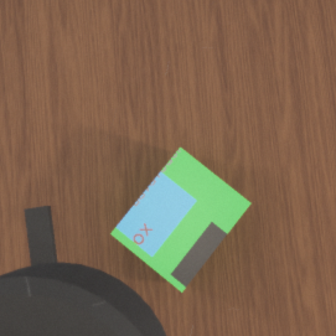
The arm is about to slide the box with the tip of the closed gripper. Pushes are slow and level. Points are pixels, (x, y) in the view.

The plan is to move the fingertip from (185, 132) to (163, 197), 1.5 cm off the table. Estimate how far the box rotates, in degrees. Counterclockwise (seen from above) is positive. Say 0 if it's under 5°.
20
